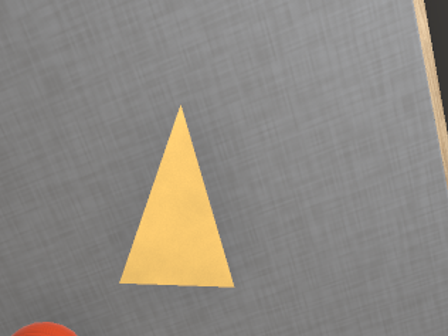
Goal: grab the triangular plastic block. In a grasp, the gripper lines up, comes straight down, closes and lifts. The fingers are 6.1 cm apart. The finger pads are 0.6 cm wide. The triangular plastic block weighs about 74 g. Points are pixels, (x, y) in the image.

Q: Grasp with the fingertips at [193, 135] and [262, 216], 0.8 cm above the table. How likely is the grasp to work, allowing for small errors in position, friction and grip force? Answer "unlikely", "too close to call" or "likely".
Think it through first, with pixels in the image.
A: Way in: a finger hits the triangular plastic block at [188, 129].
Answer: unlikely
